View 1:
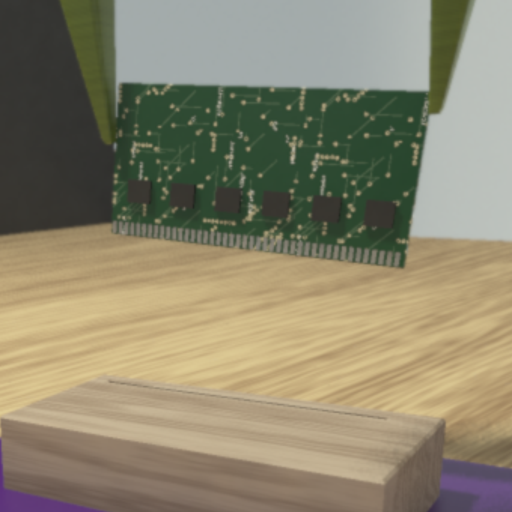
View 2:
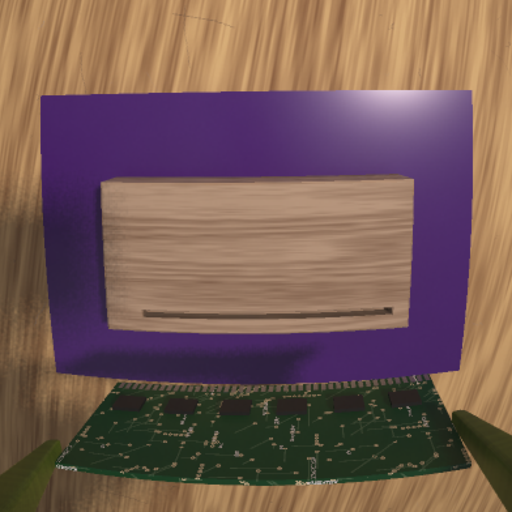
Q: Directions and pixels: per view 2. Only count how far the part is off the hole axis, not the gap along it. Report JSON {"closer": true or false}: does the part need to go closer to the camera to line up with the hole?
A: {"closer": true}
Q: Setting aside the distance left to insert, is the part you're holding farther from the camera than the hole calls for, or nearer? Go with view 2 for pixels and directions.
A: Farther
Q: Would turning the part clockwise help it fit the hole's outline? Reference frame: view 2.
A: Yes.
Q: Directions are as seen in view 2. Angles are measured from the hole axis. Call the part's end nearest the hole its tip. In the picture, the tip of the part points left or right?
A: right
